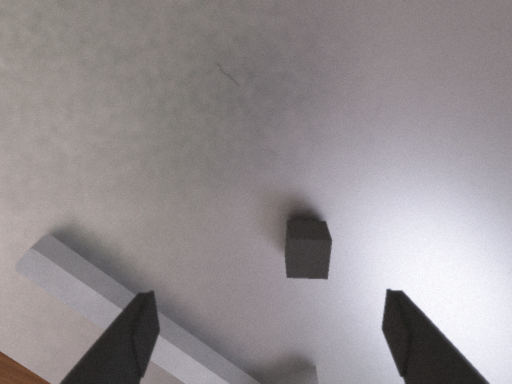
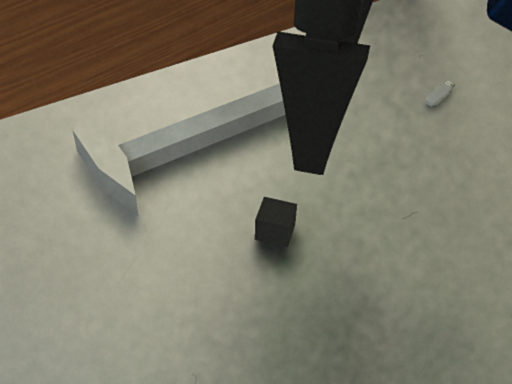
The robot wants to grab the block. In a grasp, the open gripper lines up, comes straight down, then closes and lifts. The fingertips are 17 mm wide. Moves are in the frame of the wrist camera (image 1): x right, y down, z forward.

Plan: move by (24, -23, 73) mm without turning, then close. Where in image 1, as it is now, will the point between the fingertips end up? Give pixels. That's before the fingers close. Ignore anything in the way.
(308, 225)

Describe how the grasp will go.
It's held firmly, and lifts cleanly.
